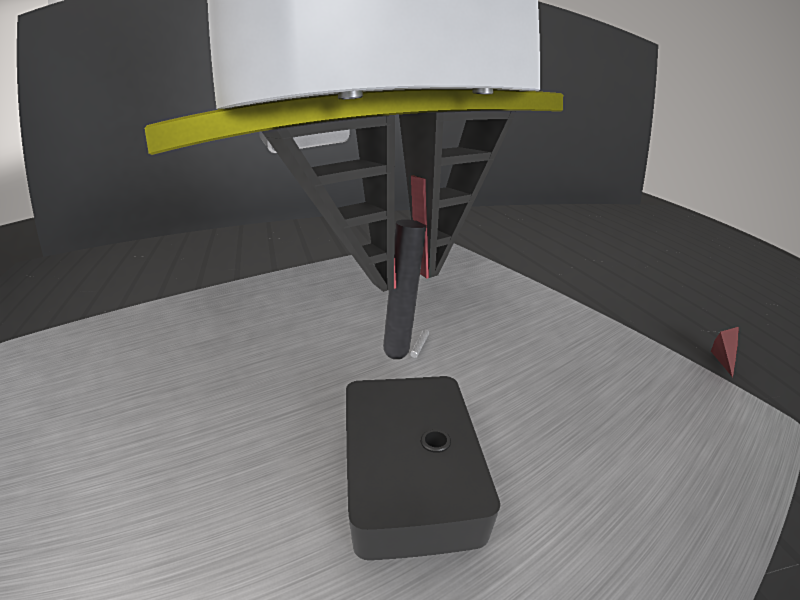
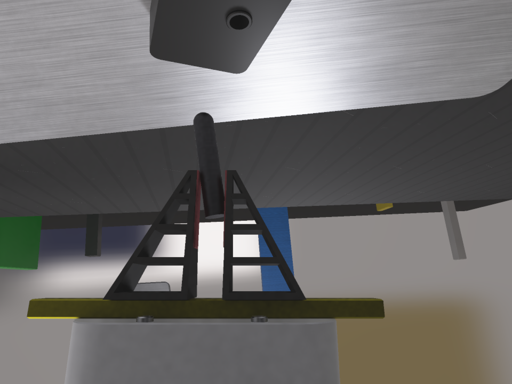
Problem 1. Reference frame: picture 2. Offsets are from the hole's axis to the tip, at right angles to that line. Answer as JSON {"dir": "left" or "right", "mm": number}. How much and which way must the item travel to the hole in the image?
{"dir": "right", "mm": 17.2}
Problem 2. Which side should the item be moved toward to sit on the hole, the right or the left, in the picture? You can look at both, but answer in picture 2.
right
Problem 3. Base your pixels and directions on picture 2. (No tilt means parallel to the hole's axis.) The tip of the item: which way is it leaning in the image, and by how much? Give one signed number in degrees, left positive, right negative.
5°
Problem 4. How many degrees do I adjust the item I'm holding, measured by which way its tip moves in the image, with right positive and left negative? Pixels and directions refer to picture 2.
5°
